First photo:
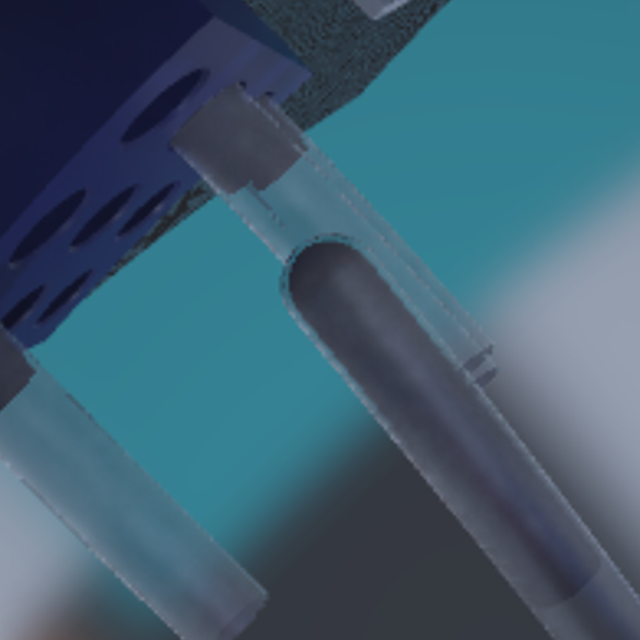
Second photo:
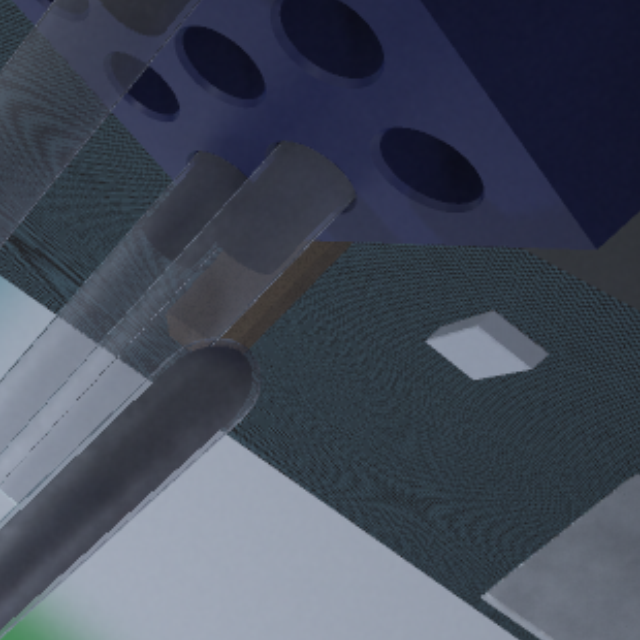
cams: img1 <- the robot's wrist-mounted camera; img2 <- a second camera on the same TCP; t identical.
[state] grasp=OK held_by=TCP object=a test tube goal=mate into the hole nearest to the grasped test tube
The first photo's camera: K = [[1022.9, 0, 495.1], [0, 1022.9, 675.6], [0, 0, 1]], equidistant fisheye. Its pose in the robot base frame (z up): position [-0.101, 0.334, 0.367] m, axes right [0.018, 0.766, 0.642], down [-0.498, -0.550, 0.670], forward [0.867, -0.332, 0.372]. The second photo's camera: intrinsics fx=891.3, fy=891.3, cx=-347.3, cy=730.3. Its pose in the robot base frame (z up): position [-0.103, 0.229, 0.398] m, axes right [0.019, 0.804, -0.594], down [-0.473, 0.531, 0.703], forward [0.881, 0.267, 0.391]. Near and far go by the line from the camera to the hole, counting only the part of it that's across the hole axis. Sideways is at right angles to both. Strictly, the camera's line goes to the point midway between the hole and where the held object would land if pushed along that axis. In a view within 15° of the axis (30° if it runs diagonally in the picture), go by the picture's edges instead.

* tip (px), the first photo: (300, 245)
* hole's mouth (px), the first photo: (164, 109)
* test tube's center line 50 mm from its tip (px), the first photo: (520, 519)
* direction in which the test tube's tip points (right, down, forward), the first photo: [-0.60, -0.70, -0.39]
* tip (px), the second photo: (245, 350)
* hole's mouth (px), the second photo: (425, 171)
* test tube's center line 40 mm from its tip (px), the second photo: (25, 556)
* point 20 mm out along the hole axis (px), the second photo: (292, 306)
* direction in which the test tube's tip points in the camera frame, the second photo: [0.64, -0.67, -0.37]
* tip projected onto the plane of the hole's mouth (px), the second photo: (418, 173)
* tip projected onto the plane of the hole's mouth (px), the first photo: (169, 107)

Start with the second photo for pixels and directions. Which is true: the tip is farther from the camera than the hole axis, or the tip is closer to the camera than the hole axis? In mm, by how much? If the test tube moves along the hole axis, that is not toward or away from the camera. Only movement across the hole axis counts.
farther, 1.3 mm

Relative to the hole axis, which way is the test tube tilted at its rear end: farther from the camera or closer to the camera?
closer

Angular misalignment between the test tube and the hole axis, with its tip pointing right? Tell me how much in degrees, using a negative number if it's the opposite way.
2.9

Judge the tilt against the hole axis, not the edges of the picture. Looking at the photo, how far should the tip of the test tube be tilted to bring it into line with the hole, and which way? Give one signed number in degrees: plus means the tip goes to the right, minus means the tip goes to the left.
-2.9°

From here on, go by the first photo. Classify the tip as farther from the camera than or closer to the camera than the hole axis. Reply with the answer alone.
farther

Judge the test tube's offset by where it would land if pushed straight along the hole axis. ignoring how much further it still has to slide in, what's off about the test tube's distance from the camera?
it's too far

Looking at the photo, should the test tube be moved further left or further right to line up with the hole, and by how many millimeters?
Further left, 0.6 mm

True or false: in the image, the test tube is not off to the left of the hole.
True
